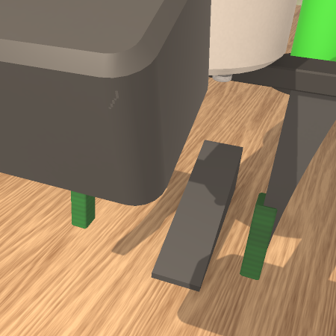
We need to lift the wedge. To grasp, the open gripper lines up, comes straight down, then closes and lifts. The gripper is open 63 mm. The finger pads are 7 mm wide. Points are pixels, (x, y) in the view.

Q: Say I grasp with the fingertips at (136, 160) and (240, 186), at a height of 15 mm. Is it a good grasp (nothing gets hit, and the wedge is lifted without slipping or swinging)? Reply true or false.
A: true
